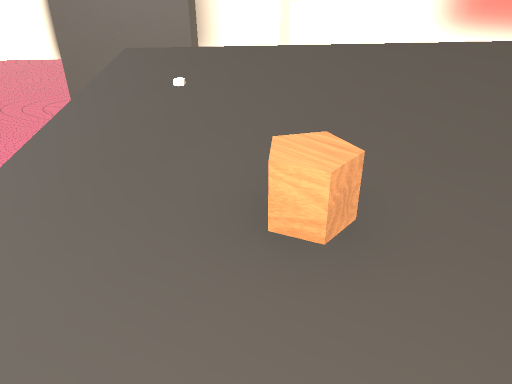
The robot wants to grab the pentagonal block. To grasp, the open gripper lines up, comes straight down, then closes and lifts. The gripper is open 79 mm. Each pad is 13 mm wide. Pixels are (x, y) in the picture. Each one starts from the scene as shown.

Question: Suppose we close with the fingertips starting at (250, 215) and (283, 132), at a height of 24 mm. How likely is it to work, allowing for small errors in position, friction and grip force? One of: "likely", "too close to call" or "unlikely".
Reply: likely

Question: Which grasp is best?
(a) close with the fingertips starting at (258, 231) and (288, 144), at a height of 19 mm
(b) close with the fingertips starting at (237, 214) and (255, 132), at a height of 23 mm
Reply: (a)

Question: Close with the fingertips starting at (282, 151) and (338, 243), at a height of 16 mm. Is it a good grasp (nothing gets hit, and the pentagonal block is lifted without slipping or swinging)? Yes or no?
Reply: Yes
